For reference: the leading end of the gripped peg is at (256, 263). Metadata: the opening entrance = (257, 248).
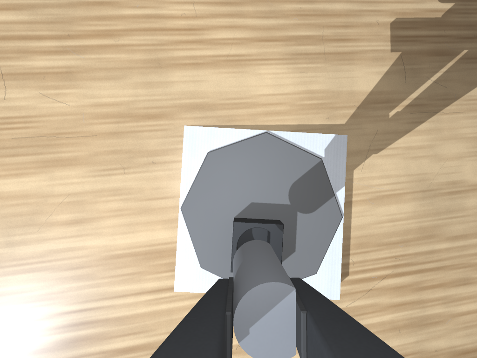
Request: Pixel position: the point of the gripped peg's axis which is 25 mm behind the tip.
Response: (262, 284)

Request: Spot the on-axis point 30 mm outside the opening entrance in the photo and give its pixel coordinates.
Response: (261, 264)

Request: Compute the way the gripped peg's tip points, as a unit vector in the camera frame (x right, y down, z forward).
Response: [-0.04, 0.02, 1.00]

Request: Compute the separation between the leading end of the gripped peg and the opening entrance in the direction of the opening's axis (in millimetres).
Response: 31

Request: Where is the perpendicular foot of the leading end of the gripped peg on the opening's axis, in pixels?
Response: (261, 264)

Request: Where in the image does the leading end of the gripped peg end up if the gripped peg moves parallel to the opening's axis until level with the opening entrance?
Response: (253, 247)

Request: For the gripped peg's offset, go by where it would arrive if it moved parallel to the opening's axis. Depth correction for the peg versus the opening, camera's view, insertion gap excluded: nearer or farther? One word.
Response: farther

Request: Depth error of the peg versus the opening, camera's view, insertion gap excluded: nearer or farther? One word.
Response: nearer

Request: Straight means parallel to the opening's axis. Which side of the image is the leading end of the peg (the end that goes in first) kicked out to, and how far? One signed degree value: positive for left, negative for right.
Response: 2°

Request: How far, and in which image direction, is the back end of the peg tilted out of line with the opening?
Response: 2° to the right

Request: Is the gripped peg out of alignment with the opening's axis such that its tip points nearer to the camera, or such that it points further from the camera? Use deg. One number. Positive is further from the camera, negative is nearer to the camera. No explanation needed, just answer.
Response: -1

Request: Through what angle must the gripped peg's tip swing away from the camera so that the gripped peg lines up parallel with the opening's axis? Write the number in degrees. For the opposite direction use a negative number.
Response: 1

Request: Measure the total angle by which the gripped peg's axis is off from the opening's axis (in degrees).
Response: 2
